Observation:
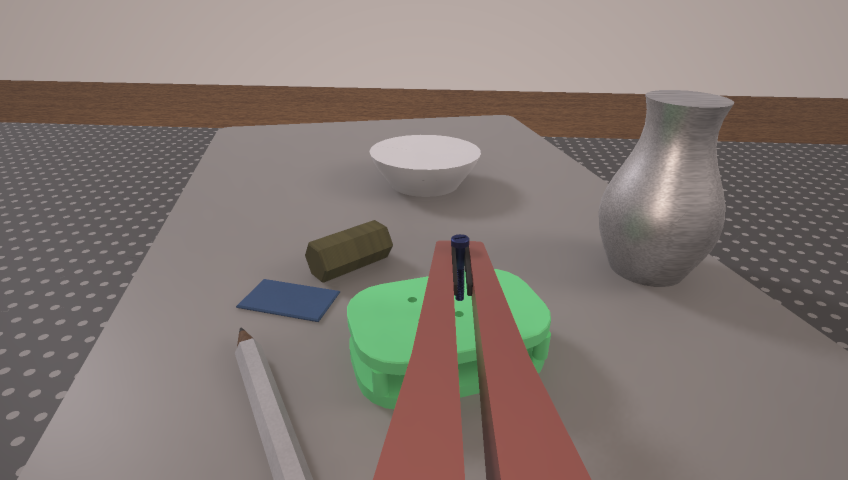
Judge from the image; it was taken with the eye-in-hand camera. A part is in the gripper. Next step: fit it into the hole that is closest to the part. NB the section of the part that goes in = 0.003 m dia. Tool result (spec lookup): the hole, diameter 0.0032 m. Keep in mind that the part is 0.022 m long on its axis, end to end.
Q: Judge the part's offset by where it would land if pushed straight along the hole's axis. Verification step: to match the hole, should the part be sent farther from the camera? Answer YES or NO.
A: NO
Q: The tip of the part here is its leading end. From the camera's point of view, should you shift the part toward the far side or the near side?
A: The near side
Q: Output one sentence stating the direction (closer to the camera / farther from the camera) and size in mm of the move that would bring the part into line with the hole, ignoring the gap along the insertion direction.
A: Move it 0.9 mm closer to the camera.
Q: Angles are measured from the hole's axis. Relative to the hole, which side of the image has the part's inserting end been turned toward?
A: Right
